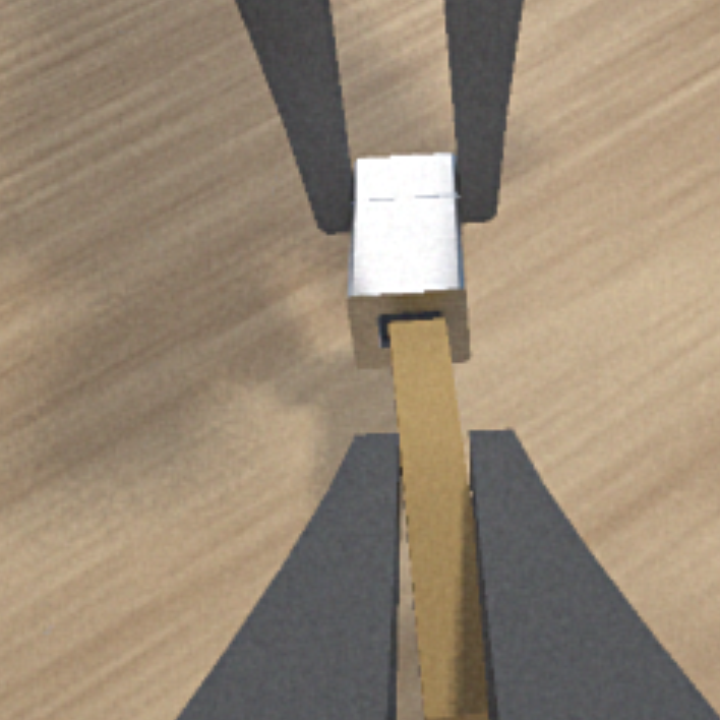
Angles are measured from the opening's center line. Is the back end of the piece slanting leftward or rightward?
It slants rightward.

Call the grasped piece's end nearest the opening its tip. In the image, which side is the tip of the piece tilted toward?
Left

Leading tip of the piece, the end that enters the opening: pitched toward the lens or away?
Toward the lens

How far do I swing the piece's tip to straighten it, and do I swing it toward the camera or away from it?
2°, away from the camera

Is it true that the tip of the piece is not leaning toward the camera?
No

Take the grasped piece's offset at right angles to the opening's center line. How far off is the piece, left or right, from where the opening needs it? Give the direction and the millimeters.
1 mm right
